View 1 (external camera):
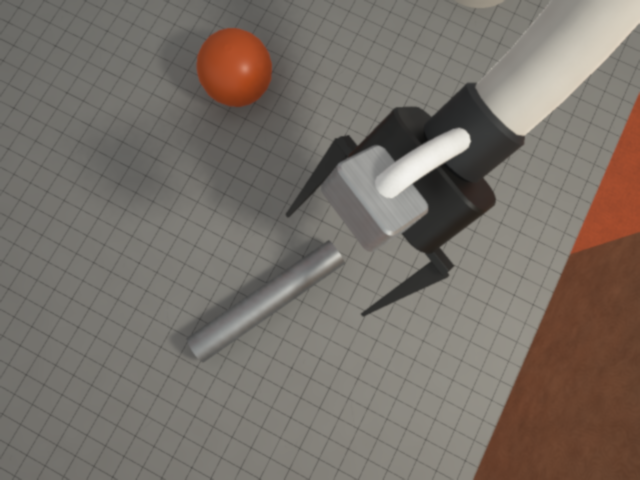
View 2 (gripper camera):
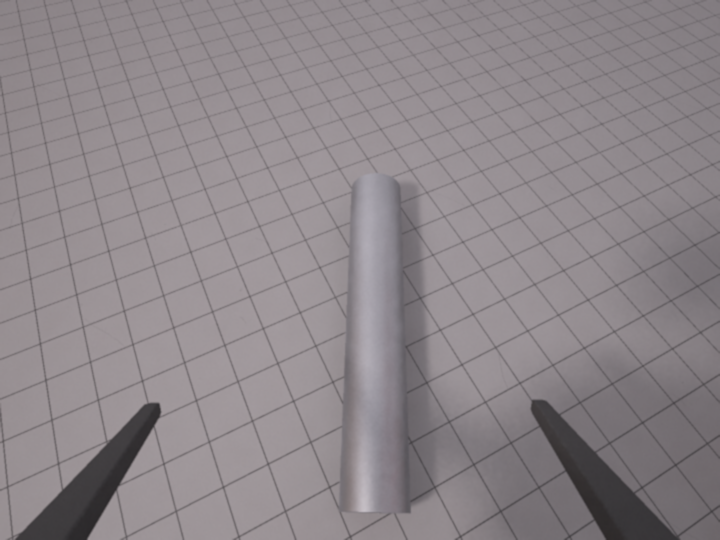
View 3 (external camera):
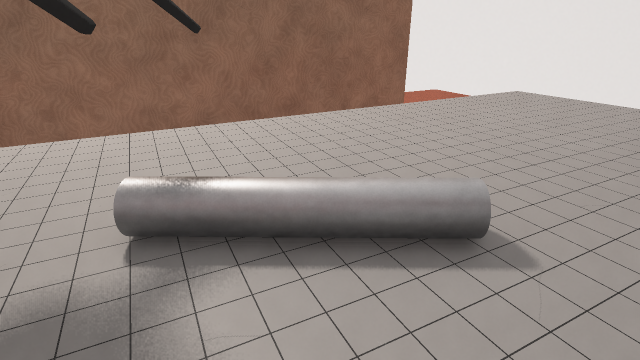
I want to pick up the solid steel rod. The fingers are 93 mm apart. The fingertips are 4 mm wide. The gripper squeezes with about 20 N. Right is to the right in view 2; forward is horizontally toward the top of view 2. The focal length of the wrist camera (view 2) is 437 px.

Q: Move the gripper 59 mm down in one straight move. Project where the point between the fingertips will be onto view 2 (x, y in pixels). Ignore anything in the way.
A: [348, 442]

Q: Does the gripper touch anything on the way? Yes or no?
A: No
